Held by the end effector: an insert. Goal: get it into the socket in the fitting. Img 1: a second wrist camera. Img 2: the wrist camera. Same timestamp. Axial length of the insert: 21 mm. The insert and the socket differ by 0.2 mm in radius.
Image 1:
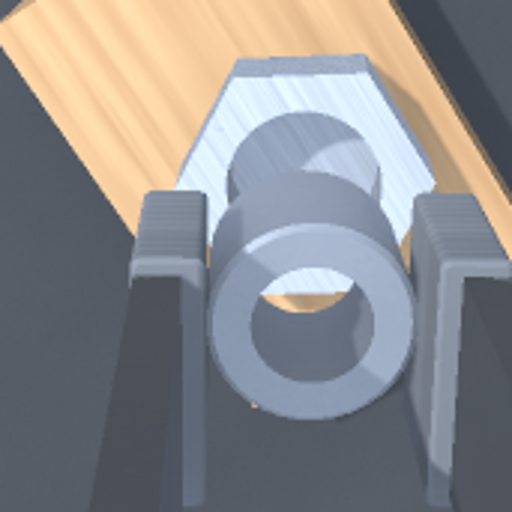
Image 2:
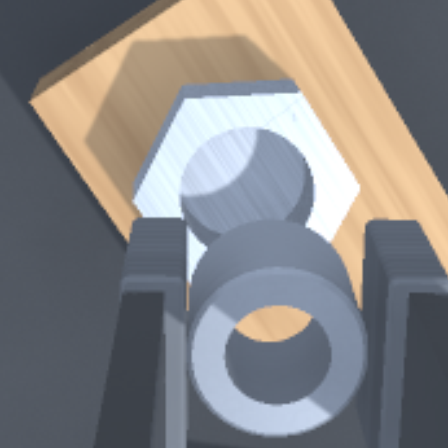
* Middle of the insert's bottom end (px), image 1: (303, 261)
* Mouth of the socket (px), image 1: (304, 187)
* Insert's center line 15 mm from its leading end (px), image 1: (309, 306)
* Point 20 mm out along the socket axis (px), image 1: (303, 231)
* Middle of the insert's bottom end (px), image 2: (270, 297)
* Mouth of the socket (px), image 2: (247, 194)
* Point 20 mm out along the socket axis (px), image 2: (257, 227)
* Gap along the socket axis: 42 mm
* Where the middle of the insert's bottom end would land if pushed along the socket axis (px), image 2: (246, 215)
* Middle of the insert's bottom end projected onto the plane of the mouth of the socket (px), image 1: (304, 163)
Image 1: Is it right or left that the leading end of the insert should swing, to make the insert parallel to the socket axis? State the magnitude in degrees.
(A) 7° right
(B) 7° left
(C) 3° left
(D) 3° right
D
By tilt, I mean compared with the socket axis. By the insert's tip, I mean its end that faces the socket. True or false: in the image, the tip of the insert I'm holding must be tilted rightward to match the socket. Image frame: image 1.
True
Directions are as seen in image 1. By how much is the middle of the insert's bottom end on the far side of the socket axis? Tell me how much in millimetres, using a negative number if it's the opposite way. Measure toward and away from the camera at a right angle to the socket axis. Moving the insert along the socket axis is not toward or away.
-4
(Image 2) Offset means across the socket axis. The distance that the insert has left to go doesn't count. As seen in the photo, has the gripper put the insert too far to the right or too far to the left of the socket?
It has put it too far to the left.
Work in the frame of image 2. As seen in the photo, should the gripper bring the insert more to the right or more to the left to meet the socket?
It should bring it more to the right.
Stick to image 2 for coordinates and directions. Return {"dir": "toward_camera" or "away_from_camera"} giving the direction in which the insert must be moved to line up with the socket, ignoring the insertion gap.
{"dir": "toward_camera"}
